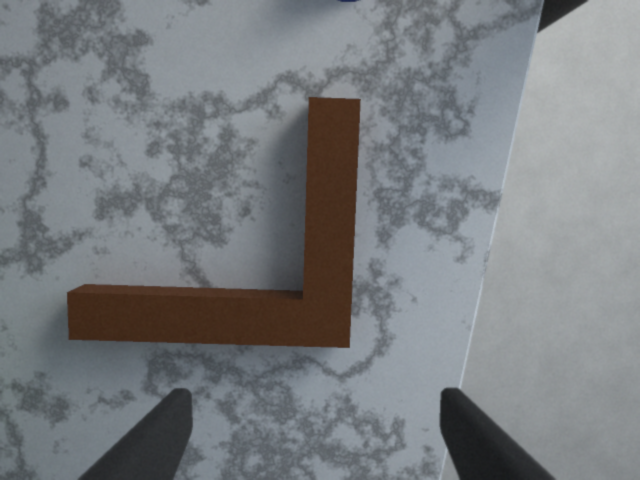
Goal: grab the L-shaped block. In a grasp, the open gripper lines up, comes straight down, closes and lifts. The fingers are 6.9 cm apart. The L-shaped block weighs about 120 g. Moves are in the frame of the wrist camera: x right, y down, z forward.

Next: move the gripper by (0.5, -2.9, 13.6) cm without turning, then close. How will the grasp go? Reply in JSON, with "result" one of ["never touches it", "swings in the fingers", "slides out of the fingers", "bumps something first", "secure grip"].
{"result": "secure grip"}

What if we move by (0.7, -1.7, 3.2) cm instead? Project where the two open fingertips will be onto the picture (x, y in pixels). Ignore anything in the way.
(237, 326) and (436, 326)

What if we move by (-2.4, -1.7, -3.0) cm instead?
(41, 379) and (364, 378)

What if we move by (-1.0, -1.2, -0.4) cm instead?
(149, 371) and (405, 371)

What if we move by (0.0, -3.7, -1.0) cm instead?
(181, 280) and (450, 280)

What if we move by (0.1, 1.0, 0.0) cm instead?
(195, 446) and (443, 445)

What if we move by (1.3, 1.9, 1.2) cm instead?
(246, 458) and (472, 457)

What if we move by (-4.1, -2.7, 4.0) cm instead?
(108, 296) and (298, 296)

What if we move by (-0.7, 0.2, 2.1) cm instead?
(189, 393) and (402, 392)
